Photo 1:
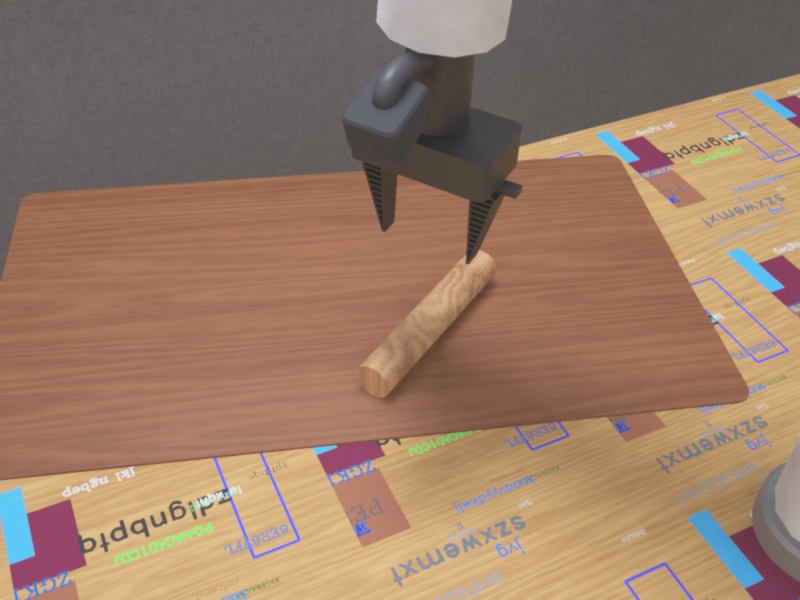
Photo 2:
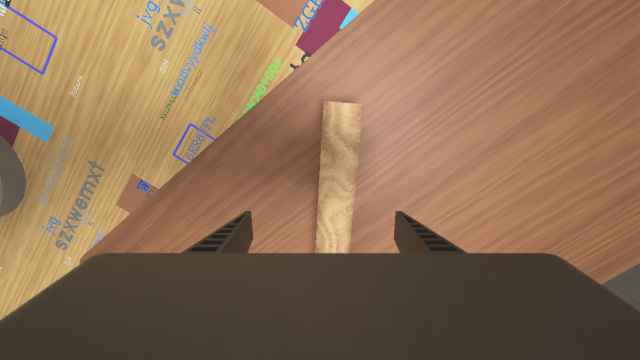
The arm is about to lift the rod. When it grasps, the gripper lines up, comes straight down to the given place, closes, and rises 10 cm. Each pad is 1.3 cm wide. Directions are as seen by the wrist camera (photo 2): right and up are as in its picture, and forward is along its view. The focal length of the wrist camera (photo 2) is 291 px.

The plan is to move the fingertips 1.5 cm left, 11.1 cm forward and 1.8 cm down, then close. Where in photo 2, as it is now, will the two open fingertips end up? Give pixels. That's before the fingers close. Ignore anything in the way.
[265, 225] and [341, 225]

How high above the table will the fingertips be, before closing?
1.8 cm

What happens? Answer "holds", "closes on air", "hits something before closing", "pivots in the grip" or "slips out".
hits something before closing

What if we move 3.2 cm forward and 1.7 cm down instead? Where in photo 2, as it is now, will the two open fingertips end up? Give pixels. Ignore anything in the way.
[265, 246] and [379, 246]

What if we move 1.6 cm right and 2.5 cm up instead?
[288, 168] and [431, 168]

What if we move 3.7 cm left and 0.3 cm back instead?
[163, 225] and [308, 225]

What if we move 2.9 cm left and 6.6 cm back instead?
[41, 273] and [337, 274]

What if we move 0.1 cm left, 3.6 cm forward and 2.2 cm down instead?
[264, 253] and [375, 253]

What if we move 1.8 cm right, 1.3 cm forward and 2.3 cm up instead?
[295, 173] and [424, 173]

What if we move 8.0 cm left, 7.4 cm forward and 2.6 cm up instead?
[160, 170] and [250, 170]

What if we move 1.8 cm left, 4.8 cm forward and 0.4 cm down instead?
[240, 219] and [343, 219]
